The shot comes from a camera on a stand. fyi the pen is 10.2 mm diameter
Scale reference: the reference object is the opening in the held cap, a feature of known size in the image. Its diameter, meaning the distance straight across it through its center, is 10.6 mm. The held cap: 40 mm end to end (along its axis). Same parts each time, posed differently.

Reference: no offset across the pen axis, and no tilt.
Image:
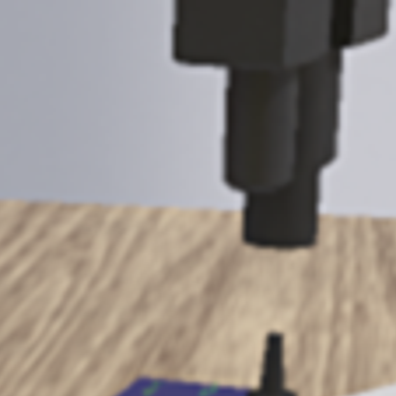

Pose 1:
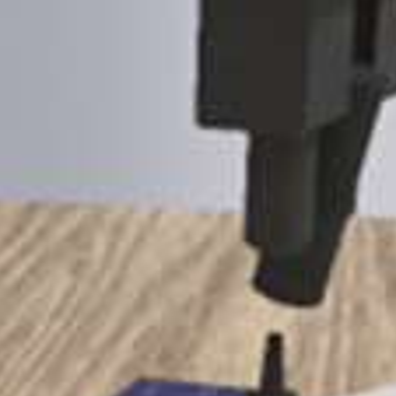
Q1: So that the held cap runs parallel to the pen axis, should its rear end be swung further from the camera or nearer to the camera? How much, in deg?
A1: Further, 8 degrees
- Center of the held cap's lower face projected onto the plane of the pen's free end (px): (284, 331)
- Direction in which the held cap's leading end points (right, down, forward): [-0.22, 0.82, 0.52]

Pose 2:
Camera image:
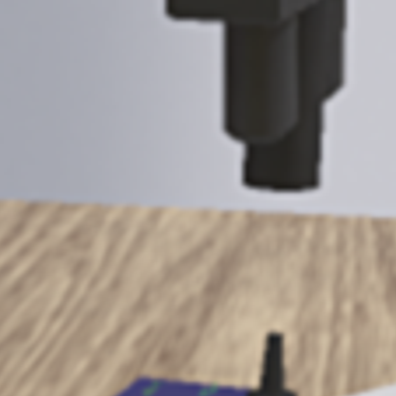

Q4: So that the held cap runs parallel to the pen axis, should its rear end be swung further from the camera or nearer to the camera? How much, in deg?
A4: 0 degrees
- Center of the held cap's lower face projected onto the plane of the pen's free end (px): (273, 342)
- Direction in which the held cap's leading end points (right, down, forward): [-0.02, 0.92, 0.38]

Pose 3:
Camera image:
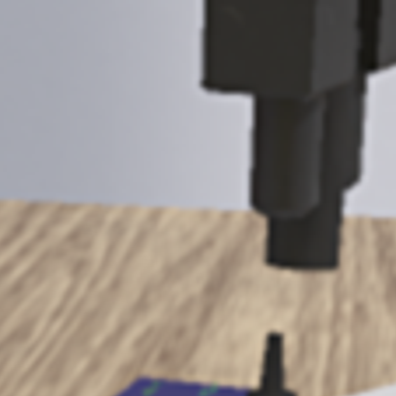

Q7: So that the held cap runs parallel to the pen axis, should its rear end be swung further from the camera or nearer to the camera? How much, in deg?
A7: Nearer, 3 degrees
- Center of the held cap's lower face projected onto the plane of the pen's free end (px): (297, 331)
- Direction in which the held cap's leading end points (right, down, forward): [-0.05, 0.94, 0.33]

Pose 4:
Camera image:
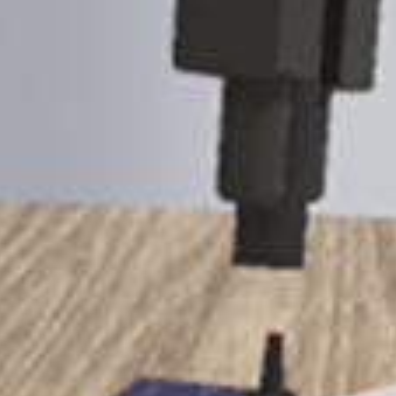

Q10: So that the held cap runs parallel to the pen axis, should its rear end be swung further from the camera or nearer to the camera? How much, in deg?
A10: Nearer, 8 degrees
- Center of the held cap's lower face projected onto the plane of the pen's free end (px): (265, 317)
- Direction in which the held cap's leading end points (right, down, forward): [-0.05, 0.97, 0.25]
